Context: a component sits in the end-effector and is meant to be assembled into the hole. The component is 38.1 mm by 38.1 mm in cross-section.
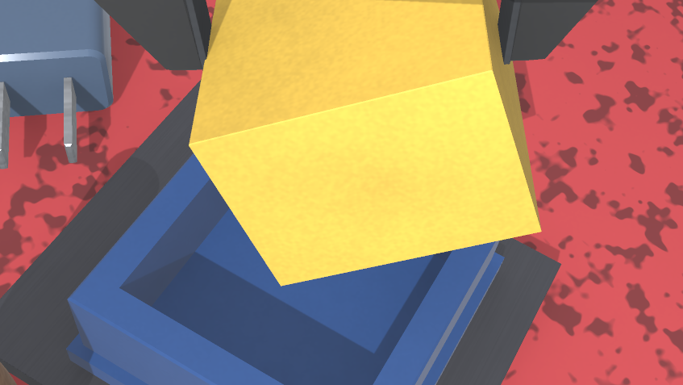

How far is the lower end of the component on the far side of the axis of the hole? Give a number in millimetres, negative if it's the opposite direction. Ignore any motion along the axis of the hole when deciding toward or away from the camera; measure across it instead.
+8

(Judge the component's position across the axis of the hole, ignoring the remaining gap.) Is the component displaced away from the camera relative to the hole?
Yes

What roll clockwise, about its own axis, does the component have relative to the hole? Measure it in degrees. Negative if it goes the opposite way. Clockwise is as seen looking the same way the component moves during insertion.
-30.7

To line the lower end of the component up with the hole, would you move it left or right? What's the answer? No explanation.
Left

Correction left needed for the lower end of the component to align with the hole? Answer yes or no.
Yes

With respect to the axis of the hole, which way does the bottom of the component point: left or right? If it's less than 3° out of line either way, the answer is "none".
Right

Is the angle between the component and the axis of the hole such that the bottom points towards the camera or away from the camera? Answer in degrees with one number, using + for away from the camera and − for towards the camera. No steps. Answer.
-6.9
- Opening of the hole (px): [303, 251]
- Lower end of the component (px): [404, 162]
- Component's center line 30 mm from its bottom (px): [339, 12]
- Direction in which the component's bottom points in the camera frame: [0.29, 0.67, 0.68]
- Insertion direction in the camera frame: [-0.13, 0.57, 0.81]
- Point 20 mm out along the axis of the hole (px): [310, 186]
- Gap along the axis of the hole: 18 mm
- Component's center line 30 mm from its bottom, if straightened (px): [435, 32]
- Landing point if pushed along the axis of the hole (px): [389, 222]
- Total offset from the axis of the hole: 16 mm
